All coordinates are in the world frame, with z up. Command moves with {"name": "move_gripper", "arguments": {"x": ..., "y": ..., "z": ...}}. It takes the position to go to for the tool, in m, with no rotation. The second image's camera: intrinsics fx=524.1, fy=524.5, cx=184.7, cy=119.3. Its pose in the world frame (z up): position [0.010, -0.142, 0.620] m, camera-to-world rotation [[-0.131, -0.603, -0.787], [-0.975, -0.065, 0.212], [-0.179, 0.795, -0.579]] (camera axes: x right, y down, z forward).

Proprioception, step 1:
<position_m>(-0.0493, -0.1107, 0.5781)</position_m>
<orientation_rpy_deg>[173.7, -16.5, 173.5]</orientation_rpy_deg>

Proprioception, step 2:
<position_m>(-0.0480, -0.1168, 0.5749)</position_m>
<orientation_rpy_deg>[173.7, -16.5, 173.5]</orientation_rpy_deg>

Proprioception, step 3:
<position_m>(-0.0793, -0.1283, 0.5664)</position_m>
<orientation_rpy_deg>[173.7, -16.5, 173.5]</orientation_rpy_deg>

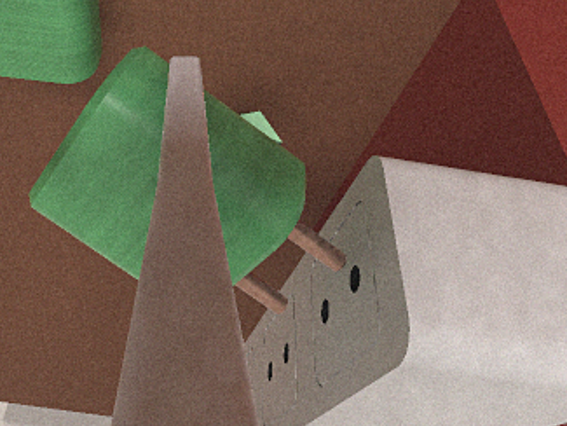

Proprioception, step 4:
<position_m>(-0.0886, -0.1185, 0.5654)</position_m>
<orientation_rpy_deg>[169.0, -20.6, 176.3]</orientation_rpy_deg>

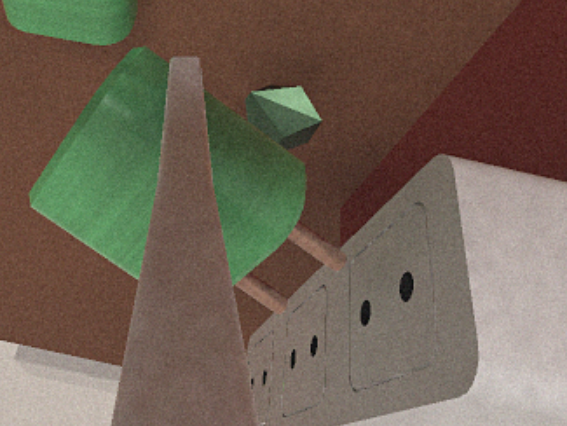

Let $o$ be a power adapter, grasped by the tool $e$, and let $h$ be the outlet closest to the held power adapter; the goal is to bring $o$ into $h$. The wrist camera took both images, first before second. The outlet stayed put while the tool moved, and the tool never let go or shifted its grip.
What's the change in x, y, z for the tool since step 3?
(-0.0093, 0.0098, -0.0010)
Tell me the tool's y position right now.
-0.1185
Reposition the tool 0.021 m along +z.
{"name": "move_gripper", "arguments": {"x": -0.0886, "y": -0.1185, "z": 0.5864}}
